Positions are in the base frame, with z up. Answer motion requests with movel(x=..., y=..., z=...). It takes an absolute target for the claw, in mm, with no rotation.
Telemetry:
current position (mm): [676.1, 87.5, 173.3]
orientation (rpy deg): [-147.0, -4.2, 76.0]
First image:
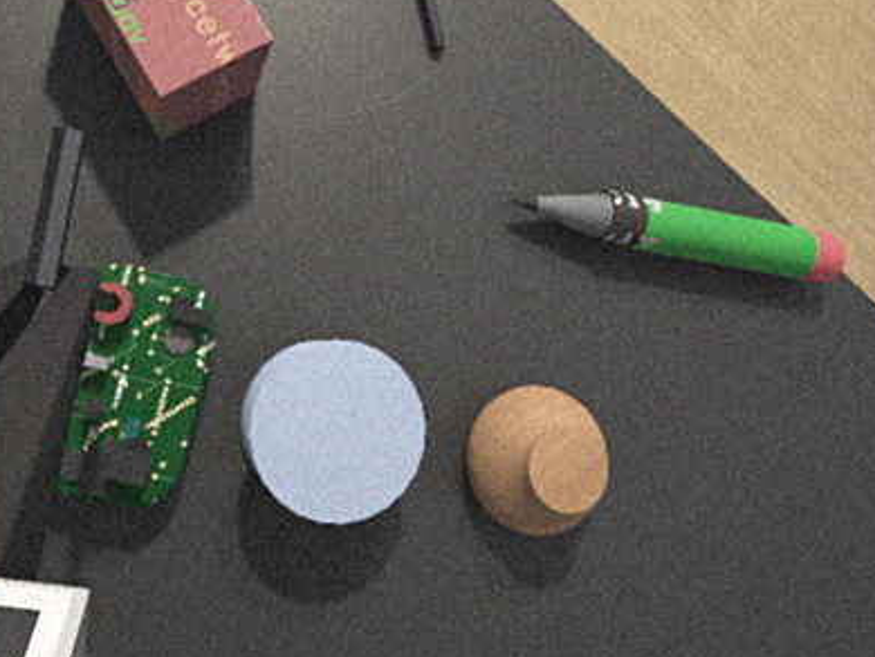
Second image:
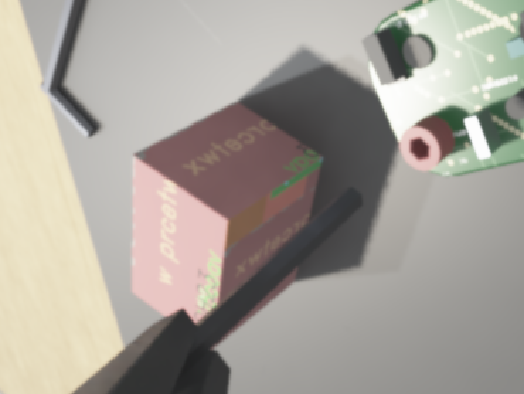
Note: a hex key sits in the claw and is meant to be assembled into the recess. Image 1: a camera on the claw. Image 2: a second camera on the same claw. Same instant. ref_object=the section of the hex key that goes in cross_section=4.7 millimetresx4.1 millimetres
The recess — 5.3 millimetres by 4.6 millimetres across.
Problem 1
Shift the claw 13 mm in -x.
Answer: movel(x=663.1, y=87.5, z=173.3)
